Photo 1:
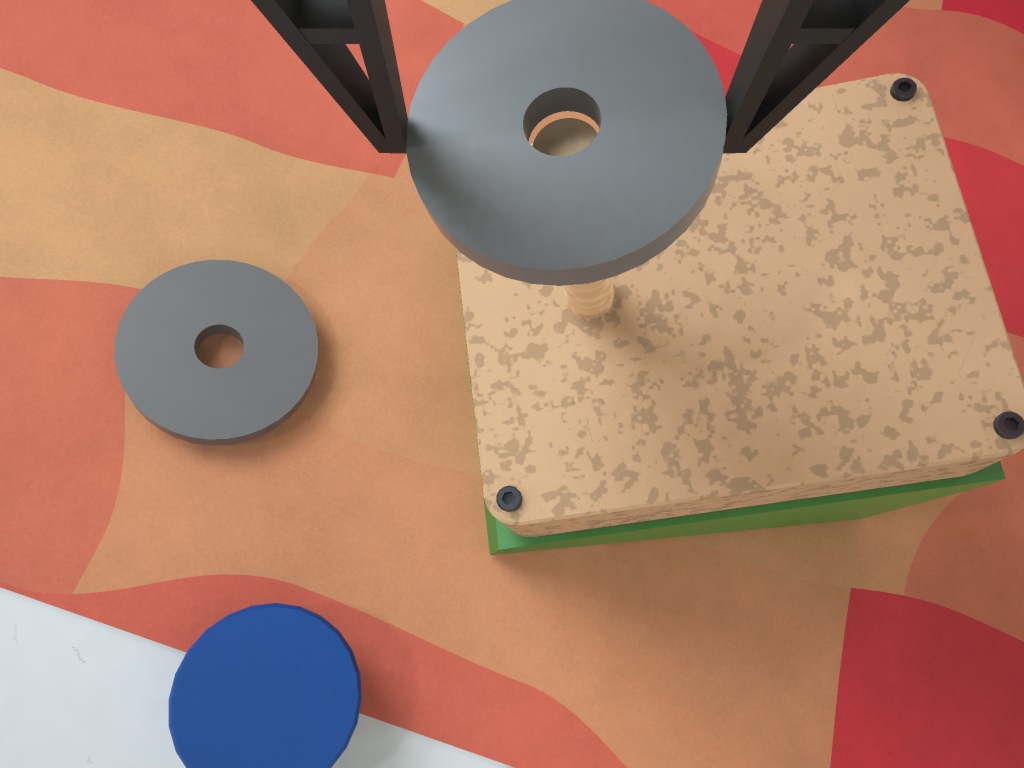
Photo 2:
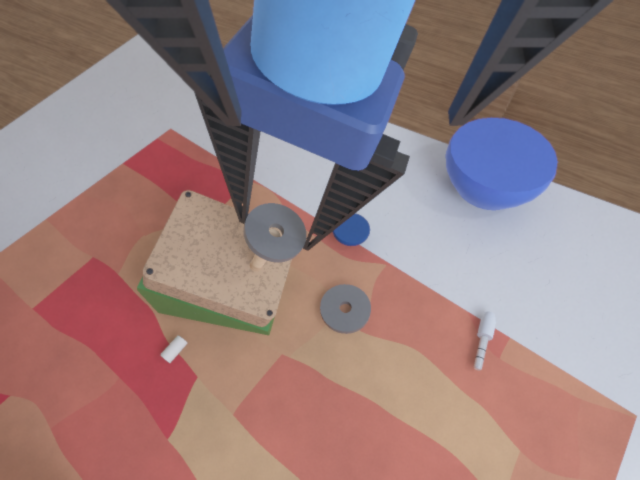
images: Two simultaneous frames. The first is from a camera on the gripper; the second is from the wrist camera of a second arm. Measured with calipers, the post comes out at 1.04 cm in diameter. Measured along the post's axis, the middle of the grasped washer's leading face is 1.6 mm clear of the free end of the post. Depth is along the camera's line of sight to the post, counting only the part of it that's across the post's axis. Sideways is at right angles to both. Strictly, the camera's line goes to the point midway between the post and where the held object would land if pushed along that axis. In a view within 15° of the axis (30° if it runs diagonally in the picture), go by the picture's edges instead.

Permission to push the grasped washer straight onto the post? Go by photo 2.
Yes. It's lined up and straight, so guide it straight on.
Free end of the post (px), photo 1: [566, 147]
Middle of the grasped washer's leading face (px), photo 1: [565, 143]
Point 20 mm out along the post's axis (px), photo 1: [552, 61]
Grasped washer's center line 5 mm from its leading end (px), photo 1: [562, 124]
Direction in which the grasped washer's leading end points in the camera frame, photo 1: [0.15, 0.27, 0.95]
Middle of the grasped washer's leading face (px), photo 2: [274, 234]
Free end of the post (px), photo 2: [273, 235]
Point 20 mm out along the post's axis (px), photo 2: [281, 222]
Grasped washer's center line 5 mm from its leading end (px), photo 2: [276, 230]
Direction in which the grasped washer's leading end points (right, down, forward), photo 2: [-0.35, 0.45, 0.82]
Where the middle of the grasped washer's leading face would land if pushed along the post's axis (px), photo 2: [273, 234]
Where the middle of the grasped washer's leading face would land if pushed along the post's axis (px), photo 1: [566, 149]
